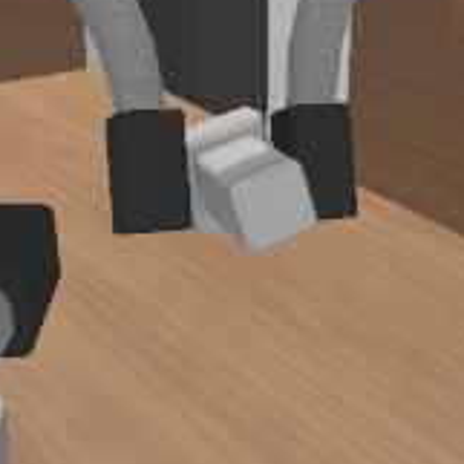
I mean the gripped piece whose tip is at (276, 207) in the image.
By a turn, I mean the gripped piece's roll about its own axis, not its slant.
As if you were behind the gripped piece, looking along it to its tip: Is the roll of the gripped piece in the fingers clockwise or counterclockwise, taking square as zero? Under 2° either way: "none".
clockwise
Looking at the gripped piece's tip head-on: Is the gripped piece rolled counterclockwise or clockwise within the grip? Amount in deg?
18.1° counterclockwise
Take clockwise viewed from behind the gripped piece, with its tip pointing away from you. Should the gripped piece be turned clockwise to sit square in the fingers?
no
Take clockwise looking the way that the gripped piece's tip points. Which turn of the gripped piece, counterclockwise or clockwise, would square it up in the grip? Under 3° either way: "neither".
counterclockwise
